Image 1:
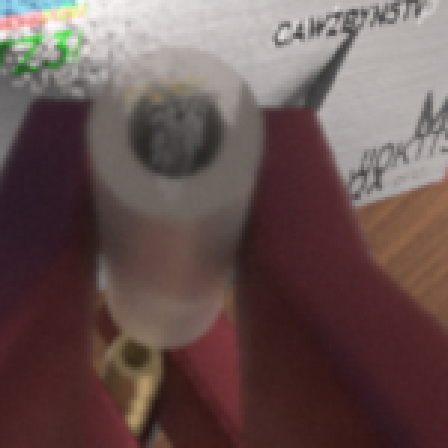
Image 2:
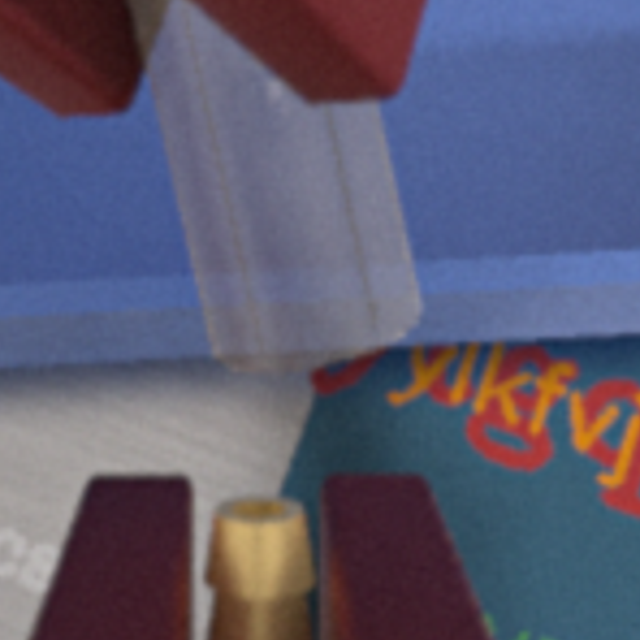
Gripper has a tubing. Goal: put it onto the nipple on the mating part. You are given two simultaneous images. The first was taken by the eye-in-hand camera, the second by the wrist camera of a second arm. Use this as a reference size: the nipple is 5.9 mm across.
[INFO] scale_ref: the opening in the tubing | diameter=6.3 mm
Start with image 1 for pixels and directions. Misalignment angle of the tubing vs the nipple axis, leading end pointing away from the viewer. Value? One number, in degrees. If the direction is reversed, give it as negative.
14
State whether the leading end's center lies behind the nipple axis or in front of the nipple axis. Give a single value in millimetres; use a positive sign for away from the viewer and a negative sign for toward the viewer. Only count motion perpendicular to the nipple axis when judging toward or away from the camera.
3.4
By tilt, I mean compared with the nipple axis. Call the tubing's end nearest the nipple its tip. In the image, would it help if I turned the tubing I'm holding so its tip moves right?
No
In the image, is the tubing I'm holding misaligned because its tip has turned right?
Yes
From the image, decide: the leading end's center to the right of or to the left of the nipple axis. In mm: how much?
Right, 0.7 mm
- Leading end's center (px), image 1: (164, 283)
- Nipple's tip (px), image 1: (136, 354)
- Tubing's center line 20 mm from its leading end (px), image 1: (168, 230)
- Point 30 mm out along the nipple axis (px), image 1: (178, 206)
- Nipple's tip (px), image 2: (258, 509)
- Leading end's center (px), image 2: (318, 333)
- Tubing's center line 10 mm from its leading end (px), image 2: (277, 151)
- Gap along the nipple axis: 8.9 mm
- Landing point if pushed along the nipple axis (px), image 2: (318, 501)
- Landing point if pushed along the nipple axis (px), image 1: (153, 322)
